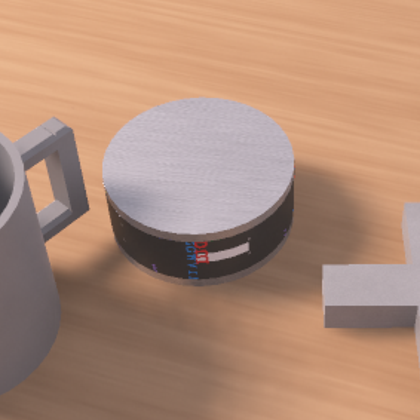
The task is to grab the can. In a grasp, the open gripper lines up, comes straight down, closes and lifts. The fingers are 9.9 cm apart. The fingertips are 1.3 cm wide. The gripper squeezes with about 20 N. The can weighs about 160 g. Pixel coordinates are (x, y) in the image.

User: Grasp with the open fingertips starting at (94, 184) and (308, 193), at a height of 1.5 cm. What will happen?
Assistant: It's held firmly, and lifts cleanly.
